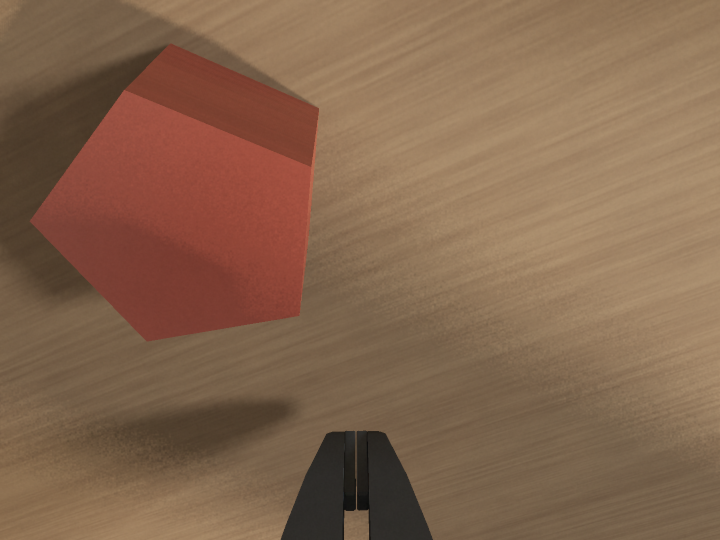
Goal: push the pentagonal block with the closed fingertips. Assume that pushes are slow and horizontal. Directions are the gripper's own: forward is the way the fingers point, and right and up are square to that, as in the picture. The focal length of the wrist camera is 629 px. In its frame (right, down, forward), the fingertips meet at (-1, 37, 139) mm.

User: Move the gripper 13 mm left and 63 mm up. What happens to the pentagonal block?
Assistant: It slides, and turns counterclockwise by about 35° (seen from above).
